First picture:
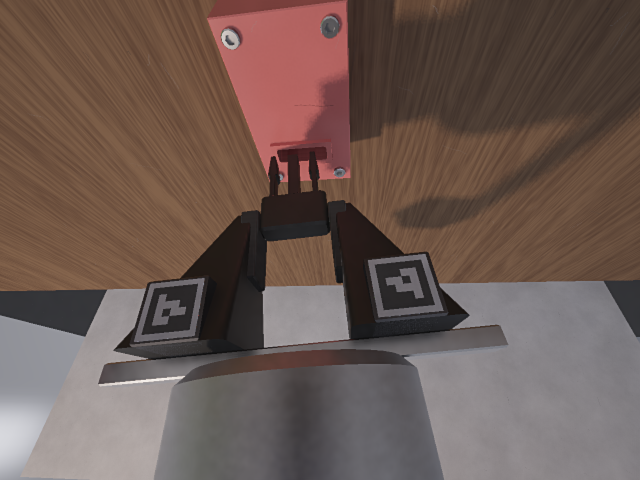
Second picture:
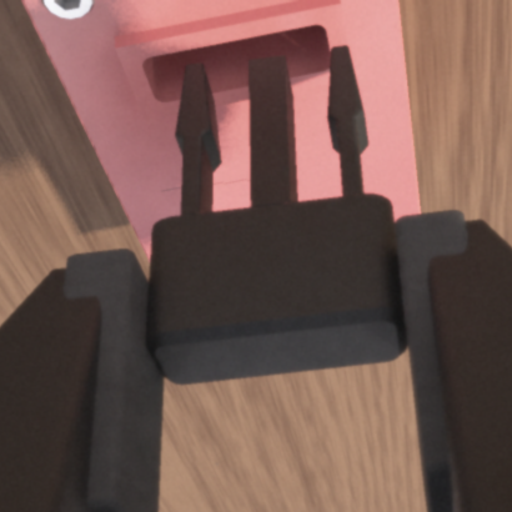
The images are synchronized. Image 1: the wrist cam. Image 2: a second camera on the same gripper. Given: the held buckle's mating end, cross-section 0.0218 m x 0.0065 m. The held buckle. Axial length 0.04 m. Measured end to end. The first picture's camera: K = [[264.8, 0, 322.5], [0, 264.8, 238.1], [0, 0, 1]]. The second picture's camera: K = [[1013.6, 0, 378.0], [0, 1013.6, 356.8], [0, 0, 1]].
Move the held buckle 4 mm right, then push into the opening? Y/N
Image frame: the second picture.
No. That move goes the wrong way. Tilt the held buckle's tail end 5.2° right, pivoting on its tip. Move the held buckle 4 mm left. Then slide it straight in.
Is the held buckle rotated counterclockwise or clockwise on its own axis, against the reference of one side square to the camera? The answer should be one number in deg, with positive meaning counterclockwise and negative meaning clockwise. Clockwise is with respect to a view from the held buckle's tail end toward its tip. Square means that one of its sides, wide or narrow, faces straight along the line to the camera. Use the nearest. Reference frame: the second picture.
8.9
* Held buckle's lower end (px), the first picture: (293, 159)
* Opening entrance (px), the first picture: (302, 154)
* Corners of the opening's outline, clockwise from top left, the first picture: (276, 150), (326, 146), (327, 159), (280, 162)
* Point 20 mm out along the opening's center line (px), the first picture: (299, 187)
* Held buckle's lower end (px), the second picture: (271, 75)
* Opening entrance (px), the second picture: (239, 64)
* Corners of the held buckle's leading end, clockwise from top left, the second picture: (184, 64), (348, 44), (354, 86), (198, 105)
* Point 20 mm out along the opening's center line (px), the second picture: (255, 185)
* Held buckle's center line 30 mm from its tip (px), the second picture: (277, 274)
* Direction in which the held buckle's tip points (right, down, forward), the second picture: [-0.08, -0.84, 0.53]
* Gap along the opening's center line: 3 mm
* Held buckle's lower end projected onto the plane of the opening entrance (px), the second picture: (268, 59)
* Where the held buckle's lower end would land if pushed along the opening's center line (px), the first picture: (294, 155)
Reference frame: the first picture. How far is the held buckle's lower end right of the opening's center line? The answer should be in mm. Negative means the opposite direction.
-4
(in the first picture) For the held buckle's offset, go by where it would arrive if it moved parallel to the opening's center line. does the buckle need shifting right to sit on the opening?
yes
